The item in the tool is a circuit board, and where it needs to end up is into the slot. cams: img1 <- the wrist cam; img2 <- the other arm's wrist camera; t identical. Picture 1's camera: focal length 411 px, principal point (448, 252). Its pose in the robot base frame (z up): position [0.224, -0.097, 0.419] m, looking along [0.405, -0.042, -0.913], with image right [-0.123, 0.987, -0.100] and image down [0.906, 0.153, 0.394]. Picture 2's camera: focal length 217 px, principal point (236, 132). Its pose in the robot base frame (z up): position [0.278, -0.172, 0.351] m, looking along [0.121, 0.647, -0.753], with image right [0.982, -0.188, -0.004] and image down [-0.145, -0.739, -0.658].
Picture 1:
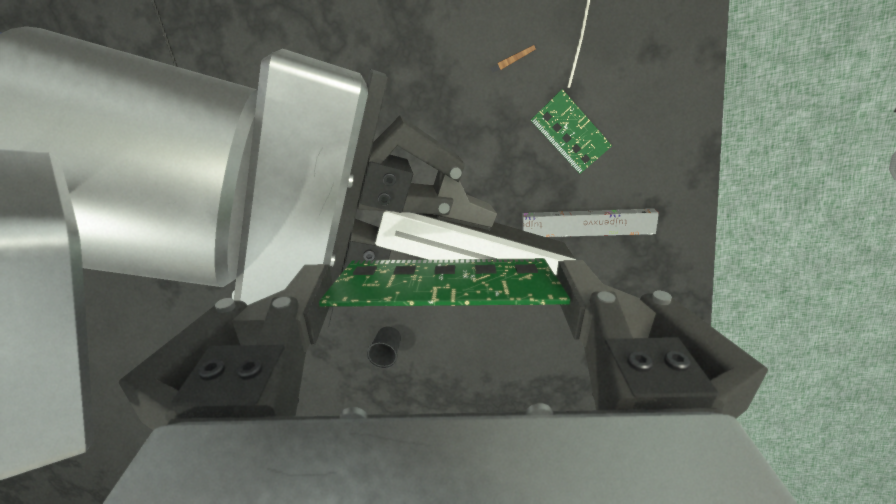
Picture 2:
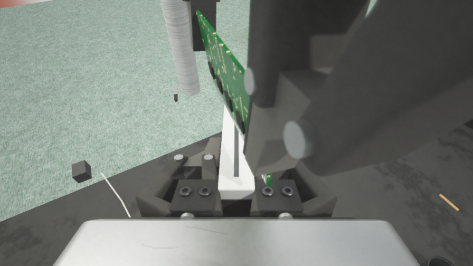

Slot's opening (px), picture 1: (481, 256)
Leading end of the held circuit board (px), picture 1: (447, 261)
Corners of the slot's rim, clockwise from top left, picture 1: (397, 230), (561, 275), (558, 280), (396, 236)
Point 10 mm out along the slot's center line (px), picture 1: (484, 268)
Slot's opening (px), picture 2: (236, 124)
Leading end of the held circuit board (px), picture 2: (235, 122)
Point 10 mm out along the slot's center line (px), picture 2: (236, 109)
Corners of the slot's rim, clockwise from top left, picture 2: (234, 92), (238, 92), (239, 175), (233, 175)
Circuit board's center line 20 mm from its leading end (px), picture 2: (228, 86)
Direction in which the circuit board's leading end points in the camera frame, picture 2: [0.13, 0.67, 0.73]
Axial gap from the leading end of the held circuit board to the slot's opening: 13.5 mm
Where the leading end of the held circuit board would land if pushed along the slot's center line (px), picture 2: (235, 143)
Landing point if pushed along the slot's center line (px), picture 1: (446, 246)
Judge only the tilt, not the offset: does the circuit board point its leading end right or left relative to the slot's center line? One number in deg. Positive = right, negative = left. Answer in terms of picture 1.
3
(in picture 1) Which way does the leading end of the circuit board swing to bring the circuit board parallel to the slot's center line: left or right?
Left
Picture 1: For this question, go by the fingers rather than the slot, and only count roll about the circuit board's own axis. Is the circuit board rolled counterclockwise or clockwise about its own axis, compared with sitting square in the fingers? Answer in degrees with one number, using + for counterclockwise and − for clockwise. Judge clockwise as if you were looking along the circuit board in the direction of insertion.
1
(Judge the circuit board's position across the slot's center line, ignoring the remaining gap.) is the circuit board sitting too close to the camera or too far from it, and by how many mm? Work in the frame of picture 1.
too close to the camera, 7.6 mm
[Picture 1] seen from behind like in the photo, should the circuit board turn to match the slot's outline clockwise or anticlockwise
clockwise
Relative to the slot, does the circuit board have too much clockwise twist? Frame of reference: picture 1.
No.
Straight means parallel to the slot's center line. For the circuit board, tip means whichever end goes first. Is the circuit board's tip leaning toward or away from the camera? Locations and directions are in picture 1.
It's leaning away from the camera.
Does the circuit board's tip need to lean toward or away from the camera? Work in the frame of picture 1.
It needs to lean toward the camera.
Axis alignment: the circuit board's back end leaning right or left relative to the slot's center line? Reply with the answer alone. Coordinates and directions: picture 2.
Left
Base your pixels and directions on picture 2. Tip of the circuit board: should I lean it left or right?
Left.
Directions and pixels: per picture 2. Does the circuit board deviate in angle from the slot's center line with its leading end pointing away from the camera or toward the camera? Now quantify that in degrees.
7° away
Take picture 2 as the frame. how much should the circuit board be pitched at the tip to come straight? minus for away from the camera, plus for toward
+7°
